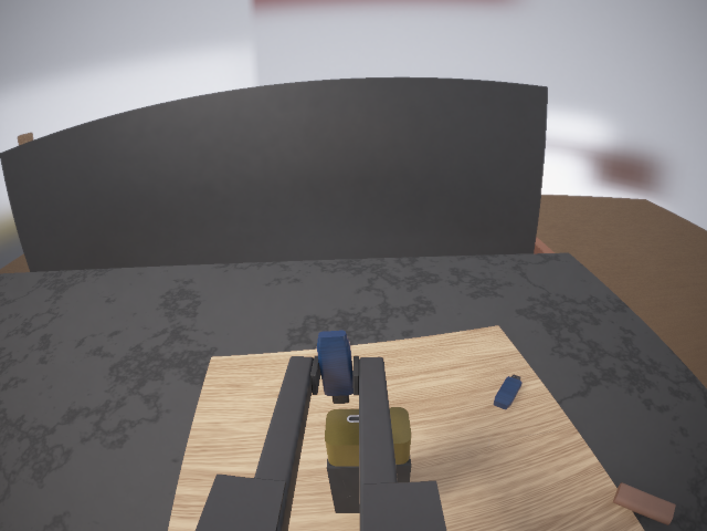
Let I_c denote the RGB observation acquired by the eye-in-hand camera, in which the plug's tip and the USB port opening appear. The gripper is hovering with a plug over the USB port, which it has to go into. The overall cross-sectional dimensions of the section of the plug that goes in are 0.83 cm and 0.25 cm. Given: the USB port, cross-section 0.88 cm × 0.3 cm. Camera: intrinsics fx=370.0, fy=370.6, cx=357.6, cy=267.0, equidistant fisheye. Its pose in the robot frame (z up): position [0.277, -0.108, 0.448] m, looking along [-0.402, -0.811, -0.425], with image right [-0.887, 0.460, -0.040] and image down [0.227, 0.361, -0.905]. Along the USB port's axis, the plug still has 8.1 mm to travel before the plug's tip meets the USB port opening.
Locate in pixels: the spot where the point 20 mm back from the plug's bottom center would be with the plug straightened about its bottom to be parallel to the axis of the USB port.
[338, 372]

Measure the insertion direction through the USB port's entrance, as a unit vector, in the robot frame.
[0.00, 0.00, -1.00]

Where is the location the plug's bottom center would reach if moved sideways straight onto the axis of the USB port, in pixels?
[356, 407]

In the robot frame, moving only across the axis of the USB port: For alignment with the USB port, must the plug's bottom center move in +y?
yes

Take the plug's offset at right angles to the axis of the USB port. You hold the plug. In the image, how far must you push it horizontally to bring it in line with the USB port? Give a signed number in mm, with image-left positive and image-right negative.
-7 mm

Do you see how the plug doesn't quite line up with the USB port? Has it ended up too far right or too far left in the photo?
It's ended up too far left.

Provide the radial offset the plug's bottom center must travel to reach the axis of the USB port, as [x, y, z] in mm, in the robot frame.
[-5.0, 7.0, 0.0]

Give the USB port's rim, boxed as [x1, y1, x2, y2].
[348, 416, 366, 421]

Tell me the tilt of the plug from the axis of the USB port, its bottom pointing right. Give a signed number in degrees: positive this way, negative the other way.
2

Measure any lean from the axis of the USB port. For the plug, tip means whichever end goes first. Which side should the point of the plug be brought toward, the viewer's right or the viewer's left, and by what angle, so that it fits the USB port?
The viewer's left, 2°

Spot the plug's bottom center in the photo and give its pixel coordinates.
[341, 402]

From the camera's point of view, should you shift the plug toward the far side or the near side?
The near side

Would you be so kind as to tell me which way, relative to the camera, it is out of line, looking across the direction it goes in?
Away from the camera

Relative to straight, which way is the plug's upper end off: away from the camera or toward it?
Its upper end is off away from the camera.

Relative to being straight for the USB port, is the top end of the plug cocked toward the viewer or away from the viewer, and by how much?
Away from the viewer, 5°

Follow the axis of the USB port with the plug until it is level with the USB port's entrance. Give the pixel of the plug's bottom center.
[342, 413]

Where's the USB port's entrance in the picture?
[357, 418]

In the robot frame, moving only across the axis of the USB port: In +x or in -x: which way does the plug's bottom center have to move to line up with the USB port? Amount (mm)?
-x, 5 mm
